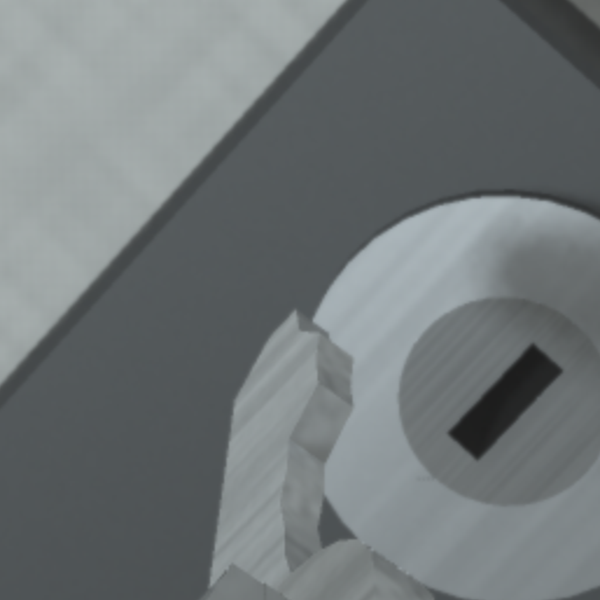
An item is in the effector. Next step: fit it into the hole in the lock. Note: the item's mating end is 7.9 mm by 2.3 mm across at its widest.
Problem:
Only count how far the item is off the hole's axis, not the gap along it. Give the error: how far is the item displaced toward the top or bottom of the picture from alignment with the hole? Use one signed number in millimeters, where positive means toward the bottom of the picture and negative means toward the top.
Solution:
-9.8 mm

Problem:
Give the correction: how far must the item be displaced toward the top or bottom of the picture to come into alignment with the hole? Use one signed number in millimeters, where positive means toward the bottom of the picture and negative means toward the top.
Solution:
+9.8 mm

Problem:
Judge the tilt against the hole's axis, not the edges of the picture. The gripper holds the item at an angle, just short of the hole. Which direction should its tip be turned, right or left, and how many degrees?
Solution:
Right, 3 degrees

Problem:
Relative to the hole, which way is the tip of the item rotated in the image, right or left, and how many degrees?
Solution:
Left, 3 degrees

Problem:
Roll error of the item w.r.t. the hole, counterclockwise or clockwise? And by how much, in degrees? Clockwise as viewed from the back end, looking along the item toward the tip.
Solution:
counterclockwise, 2°

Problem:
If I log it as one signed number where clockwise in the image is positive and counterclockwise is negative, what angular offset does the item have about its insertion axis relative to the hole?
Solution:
-2°

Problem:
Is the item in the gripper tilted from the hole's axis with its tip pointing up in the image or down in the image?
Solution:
up

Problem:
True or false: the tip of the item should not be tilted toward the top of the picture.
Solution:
True
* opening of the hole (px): (505, 401)
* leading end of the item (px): (298, 335)
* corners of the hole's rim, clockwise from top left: (532, 342), (564, 370), (477, 461), (446, 433)
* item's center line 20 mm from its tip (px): (277, 561)
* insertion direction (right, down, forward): [0.13, -0.09, 0.99]
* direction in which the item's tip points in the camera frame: [0.08, -0.38, 0.92]
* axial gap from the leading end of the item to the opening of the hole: 21.9 mm
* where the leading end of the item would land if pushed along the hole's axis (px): (333, 248)
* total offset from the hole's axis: 14.9 mm
